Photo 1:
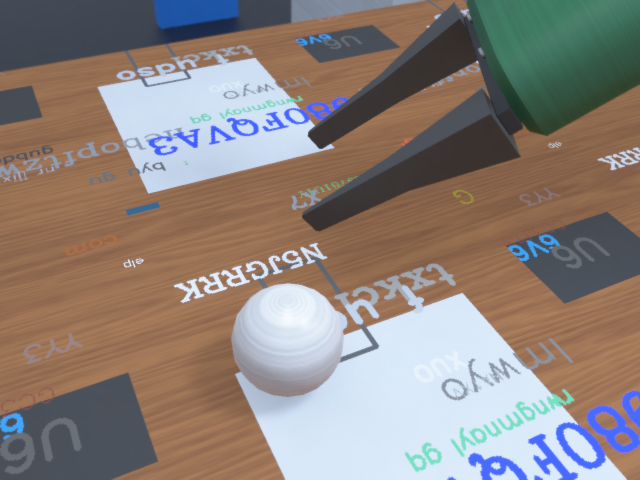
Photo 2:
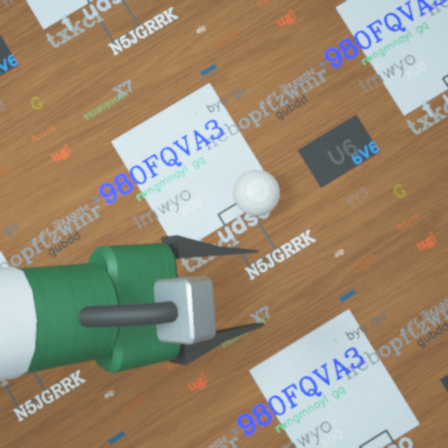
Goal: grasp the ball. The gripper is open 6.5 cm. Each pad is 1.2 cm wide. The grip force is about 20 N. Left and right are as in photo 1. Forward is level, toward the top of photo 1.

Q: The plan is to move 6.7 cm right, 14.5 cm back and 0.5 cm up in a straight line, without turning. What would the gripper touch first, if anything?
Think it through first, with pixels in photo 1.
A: Path of the gripper's tip: (311, 179) to (515, 438)
Height above the table: 3.6 cm to 4.1 cm
Nothing is in the way.
Answer: Nothing
